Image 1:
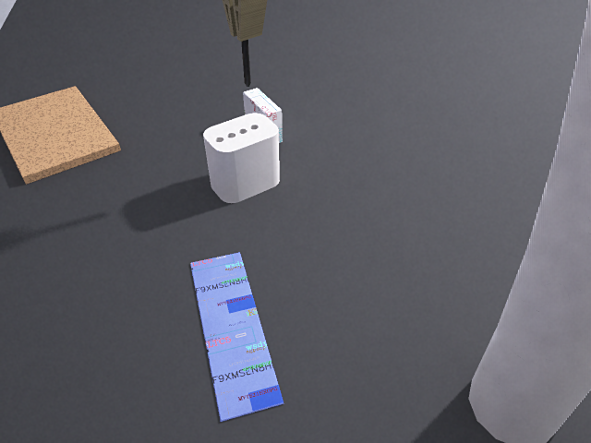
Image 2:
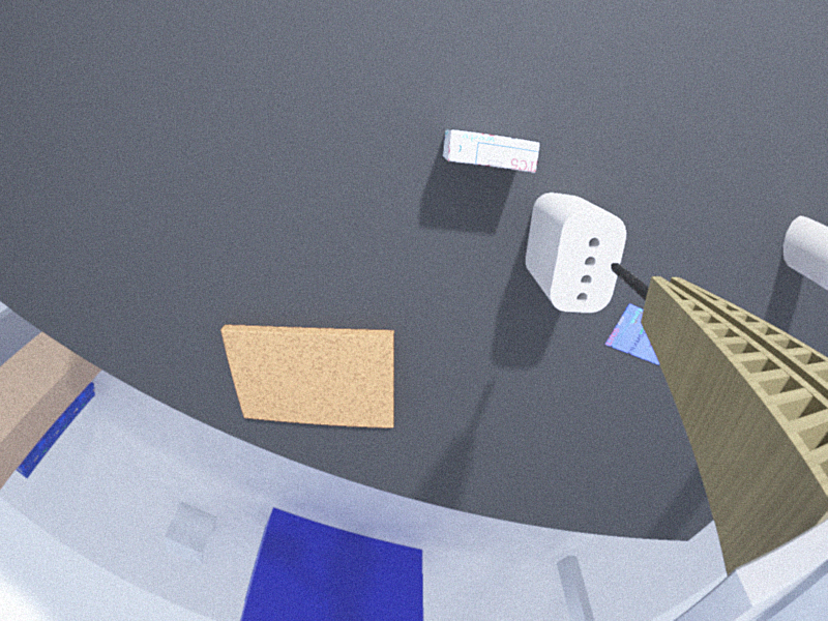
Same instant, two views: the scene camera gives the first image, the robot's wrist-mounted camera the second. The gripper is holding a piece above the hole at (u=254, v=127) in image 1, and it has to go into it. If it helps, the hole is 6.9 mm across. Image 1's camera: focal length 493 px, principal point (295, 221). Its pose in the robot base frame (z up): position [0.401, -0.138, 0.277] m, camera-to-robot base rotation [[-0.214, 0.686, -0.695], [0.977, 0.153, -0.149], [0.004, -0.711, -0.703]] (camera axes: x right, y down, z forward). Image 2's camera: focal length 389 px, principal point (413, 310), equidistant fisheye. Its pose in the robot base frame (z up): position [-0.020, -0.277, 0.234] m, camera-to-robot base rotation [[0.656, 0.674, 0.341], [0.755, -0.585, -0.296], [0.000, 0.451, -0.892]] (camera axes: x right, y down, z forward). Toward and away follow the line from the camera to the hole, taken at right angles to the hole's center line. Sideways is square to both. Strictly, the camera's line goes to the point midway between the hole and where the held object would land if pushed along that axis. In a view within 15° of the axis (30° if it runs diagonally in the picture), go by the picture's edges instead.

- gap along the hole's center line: 33.5 mm
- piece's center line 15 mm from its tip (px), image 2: (628, 278)
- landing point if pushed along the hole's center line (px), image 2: (584, 242)
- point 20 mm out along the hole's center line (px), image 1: (252, 105)
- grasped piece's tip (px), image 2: (612, 265)
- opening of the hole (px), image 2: (594, 243)
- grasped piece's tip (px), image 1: (247, 86)
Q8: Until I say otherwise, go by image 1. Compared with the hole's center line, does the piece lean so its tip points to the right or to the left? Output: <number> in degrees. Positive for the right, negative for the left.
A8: 0
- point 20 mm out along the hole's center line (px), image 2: (610, 256)
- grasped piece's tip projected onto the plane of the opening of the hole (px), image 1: (250, 123)
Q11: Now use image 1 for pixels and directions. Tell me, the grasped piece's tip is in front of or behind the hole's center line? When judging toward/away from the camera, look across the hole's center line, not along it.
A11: behind
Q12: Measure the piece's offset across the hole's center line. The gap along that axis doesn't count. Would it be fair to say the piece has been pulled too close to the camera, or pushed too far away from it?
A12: pushed
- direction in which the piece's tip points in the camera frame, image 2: [0.00, -0.45, 0.89]
